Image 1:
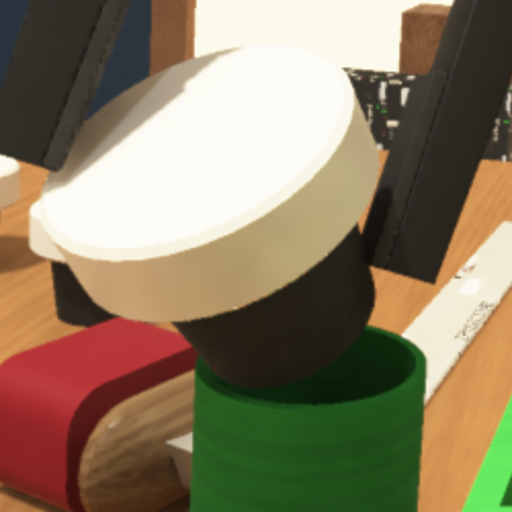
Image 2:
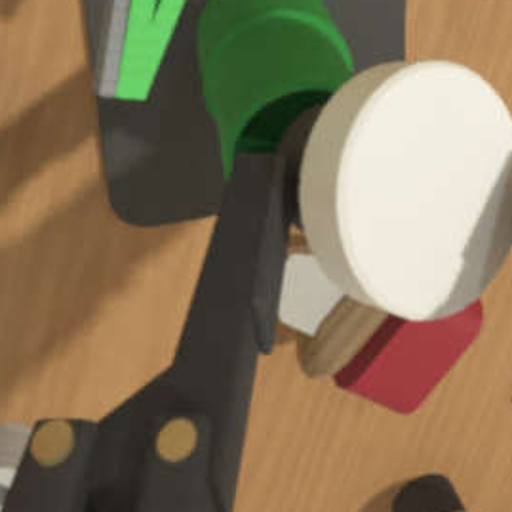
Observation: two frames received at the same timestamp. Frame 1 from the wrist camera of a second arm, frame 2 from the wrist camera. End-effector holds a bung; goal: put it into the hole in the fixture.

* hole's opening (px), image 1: [313, 360]
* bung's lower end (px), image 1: [290, 316]
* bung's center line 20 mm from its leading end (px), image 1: [237, 215]
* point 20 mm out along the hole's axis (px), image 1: [320, 226]
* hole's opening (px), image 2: [305, 154]
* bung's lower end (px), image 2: [329, 169]
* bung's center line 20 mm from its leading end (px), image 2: [391, 178]
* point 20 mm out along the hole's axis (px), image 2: [325, 213]
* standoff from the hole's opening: 6.8 mm
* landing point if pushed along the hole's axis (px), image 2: [322, 151]
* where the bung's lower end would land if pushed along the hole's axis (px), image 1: [288, 361]

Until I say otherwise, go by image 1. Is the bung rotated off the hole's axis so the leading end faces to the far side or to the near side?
far side

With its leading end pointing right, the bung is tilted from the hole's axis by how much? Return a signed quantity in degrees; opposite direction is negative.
+22

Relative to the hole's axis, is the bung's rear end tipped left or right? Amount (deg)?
22° left

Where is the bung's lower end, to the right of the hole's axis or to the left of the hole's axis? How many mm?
3.6 mm left

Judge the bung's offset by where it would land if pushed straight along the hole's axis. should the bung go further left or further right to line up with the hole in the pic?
further right
